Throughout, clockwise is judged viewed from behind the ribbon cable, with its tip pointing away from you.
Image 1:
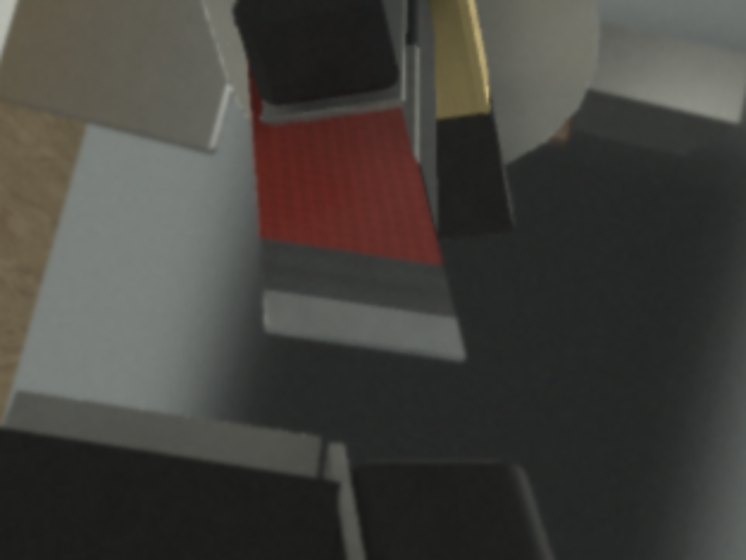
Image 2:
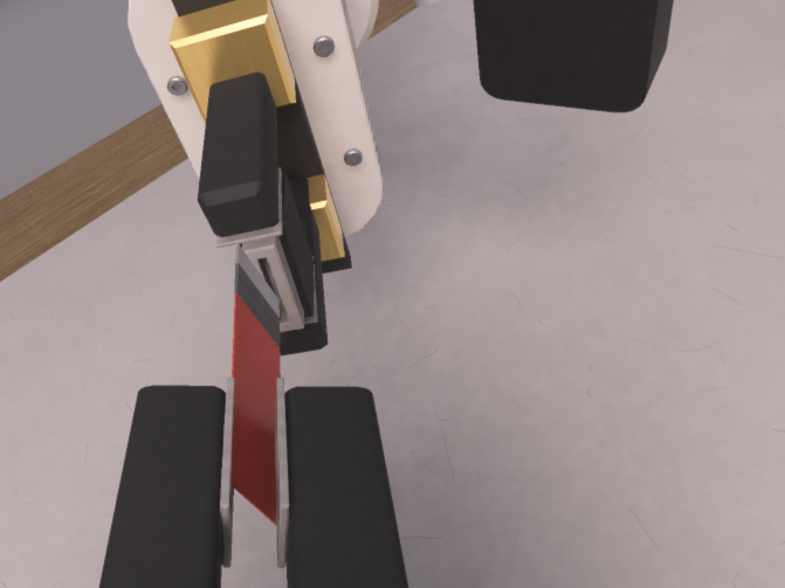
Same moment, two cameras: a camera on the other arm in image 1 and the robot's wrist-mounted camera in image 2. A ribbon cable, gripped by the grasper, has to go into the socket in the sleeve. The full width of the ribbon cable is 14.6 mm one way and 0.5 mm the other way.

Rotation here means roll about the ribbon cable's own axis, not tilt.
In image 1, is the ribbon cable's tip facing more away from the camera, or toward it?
Toward

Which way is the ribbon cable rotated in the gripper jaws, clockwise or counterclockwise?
Counterclockwise
